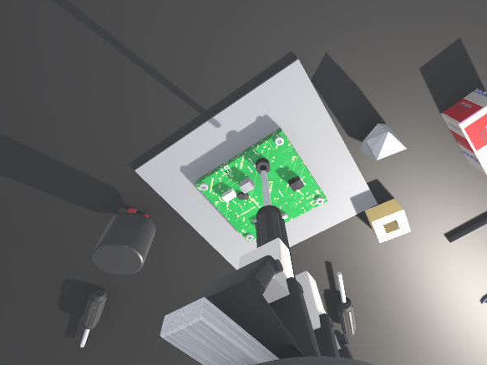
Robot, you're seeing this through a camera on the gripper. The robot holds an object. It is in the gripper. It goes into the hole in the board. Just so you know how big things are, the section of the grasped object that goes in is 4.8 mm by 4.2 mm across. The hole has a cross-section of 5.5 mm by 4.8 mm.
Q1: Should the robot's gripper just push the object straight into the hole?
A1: Yes. It's lined up and straight, so push it straight in.
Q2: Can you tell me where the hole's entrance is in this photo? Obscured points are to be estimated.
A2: [263, 168]
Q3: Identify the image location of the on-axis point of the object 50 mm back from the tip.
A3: [268, 213]
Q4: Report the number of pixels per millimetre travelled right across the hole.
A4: 1.3
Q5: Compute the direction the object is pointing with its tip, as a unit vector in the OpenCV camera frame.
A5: [-0.03, -0.52, 0.86]
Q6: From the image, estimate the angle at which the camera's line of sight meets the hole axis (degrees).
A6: 30 degrees
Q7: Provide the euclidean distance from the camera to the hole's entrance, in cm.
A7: 22.6 cm
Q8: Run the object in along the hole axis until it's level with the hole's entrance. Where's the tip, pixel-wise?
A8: [263, 168]
